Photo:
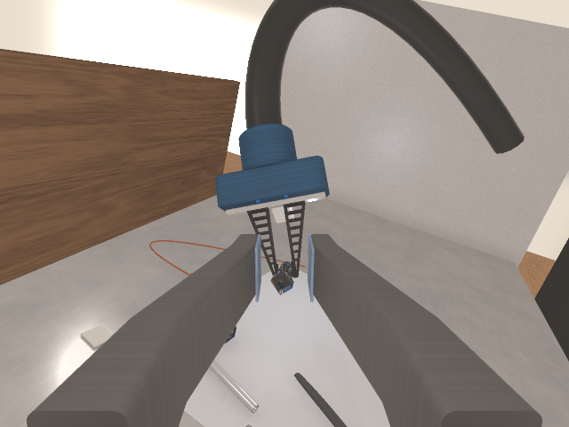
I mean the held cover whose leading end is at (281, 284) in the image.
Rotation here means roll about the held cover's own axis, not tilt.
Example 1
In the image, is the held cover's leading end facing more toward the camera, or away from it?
toward
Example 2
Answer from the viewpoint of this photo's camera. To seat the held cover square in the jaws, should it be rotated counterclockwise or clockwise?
clockwise
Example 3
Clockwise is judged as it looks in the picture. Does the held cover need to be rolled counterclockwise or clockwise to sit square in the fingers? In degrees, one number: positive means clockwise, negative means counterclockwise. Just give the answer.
+22
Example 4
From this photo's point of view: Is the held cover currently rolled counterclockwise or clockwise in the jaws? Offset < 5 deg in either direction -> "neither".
counterclockwise
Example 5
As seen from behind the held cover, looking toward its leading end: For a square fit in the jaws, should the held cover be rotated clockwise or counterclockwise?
counterclockwise
